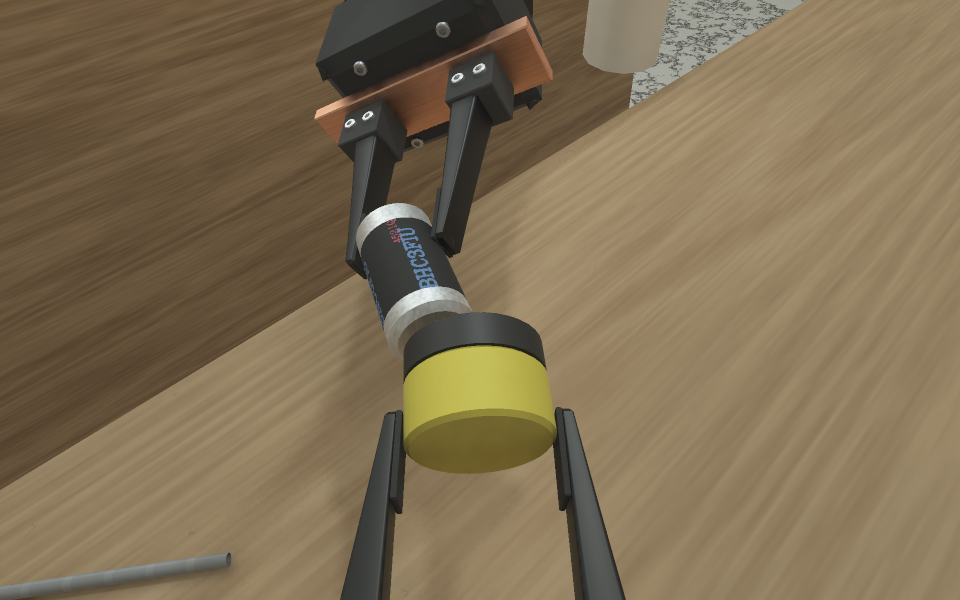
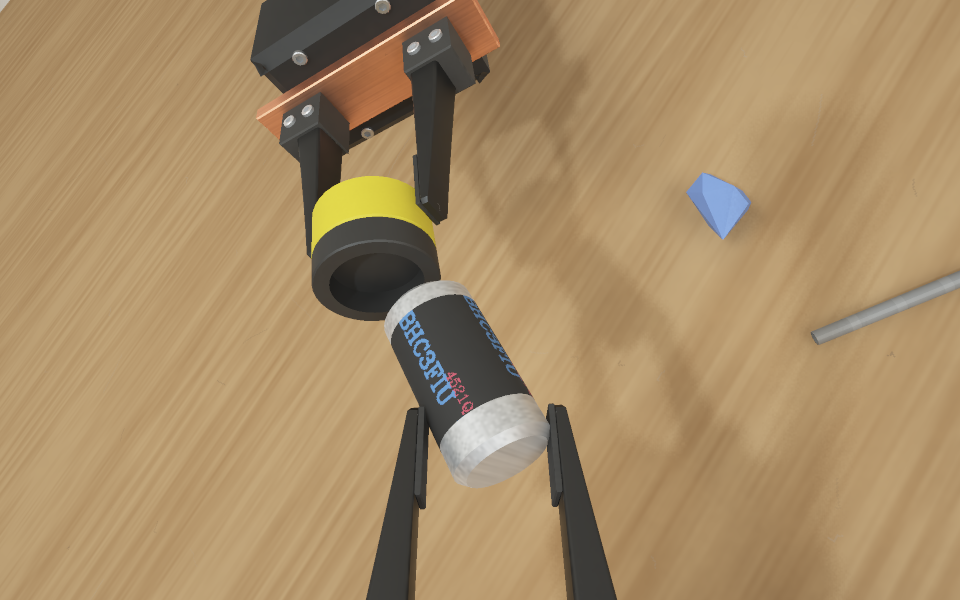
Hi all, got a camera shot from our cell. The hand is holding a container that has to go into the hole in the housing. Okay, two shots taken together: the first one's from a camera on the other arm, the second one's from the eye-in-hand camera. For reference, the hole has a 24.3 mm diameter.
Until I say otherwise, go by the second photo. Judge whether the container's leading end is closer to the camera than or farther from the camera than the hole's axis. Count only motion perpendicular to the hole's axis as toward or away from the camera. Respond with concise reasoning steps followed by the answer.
The second photo: leading end at (425, 308), hole at (377, 284)
The first photo: leading end at (434, 338), hole at (473, 351)
Let g be the gap along the axis, d the offset away from the second photo's camera, and s the offset to the right in the second photo
s ≈ 11.2 mm
In the second photo it looks 6.7 mm out along the axis: 0.78 g + 0.63 d - 0.03 s = 6.7
In the first photo it looks 4.2 mm out along the axis: 0.85 g - 0.45 d - 0.26 s = 4.2
Solving: g = 8.6 mm, d = 0.5 mm
=> Farther
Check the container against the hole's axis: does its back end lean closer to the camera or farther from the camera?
Closer
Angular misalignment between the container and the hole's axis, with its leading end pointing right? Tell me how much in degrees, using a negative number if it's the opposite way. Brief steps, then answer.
Leading end at (425, 308)
30 mm back along its center line: (476, 404)
If it were straight, that would be at (439, 416)
The difference has a component of 37.9 px right
At about 4.49 px/mm, that's 37.9 / 4.49 = 8.4 mm
Its back end leans asin(8.4 / 30) = 16° that way, so its leading end points left
=> -16
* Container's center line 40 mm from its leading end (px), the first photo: (396, 241)
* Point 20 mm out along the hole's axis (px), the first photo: (467, 285)
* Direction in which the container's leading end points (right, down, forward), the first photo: [0.33, 0.68, -0.65]
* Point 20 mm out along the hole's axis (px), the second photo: (382, 350)
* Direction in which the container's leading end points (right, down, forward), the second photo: [-0.44, -0.71, 0.56]
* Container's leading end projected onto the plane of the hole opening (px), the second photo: (421, 281)
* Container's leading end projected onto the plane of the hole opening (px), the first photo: (435, 367)
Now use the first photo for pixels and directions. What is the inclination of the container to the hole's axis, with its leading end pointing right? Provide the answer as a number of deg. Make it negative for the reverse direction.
15
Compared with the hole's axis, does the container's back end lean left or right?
Left
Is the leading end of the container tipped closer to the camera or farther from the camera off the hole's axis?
Closer
